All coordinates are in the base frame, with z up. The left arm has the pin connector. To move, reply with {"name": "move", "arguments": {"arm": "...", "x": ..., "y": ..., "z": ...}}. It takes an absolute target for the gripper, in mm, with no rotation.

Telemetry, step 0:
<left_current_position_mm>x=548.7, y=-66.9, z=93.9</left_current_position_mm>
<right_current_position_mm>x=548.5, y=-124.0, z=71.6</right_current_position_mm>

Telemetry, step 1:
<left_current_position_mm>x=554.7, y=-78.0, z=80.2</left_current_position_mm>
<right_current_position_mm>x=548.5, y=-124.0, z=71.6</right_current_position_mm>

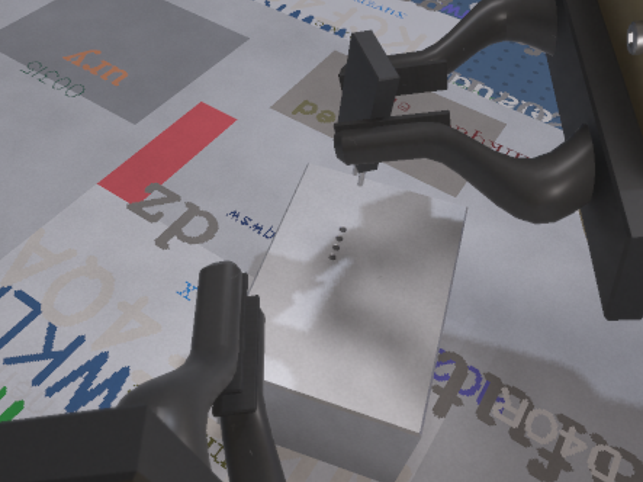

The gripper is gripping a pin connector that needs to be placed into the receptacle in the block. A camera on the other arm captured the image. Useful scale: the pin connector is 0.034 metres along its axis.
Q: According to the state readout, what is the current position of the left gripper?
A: x=554.7, y=-78.0, z=80.2
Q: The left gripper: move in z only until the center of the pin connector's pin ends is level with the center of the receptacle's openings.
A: {"name": "move", "arguments": {"arm": "left", "x": 554.7, "y": -78.0, "z": 51.5}}
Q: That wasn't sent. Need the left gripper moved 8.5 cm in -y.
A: {"name": "move", "arguments": {"arm": "left", "x": 554.7, "y": -163.0, "z": 80.2}}
